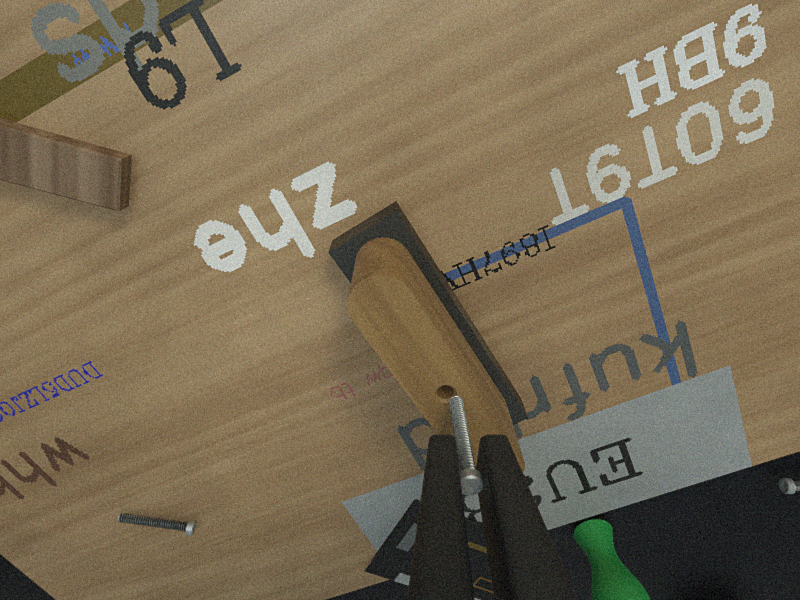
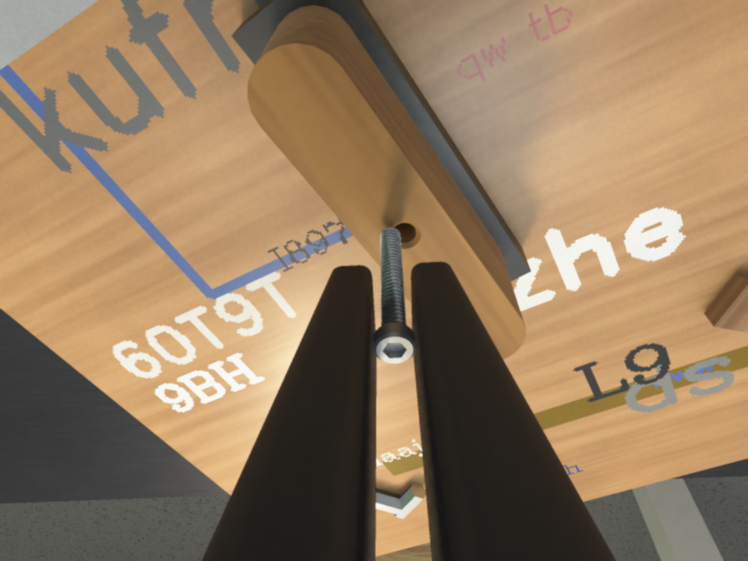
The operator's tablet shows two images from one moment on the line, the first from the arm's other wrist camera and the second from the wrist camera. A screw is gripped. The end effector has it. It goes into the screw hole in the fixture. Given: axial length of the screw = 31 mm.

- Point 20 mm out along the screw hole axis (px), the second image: (409, 300)
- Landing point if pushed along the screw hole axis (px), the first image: (455, 397)
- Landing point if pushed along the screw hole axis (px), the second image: (390, 230)
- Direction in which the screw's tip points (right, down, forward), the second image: [0.01, -0.59, 0.81]
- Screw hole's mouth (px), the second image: (404, 235)
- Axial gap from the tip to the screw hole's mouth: 2 mm
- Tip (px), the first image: (455, 400)
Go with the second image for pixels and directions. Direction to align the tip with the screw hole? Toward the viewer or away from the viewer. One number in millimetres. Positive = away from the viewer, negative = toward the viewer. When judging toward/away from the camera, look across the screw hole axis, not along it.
1
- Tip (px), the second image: (390, 235)
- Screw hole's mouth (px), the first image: (445, 394)
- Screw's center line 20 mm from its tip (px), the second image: (392, 301)
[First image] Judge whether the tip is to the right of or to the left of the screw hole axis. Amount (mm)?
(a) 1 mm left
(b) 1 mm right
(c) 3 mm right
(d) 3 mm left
c
